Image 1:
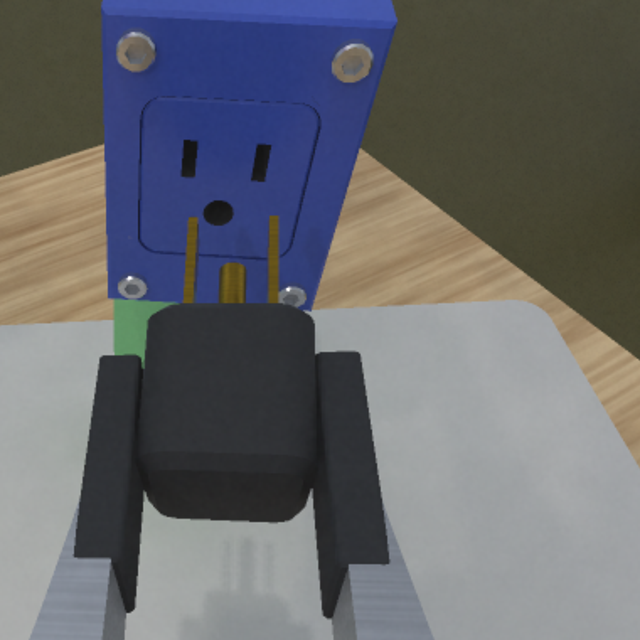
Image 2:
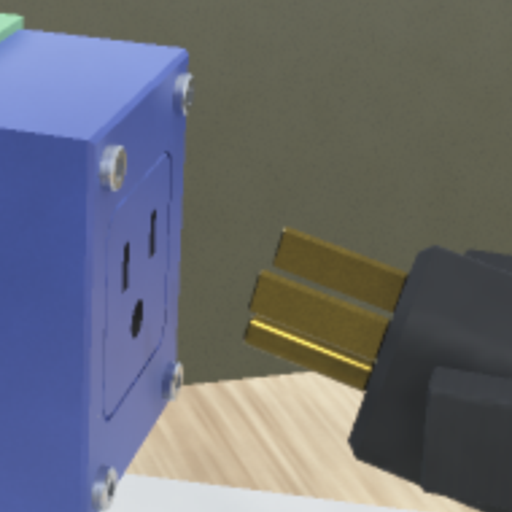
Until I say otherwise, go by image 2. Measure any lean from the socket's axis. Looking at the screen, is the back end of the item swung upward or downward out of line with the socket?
downward

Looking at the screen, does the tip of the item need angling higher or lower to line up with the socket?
Lower

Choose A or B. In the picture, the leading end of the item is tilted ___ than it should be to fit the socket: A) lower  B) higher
B

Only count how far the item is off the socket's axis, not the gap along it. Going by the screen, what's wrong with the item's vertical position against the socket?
It's high

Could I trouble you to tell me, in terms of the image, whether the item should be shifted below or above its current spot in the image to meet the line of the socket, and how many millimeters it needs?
Below, 1 mm

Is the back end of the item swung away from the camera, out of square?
Yes

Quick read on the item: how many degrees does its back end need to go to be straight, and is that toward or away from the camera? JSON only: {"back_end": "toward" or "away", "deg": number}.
{"back_end": "toward", "deg": 6}

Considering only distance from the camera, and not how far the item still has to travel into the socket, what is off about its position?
It is too far from the camera

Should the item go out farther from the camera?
No

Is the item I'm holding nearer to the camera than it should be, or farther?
It's farther than it should be.
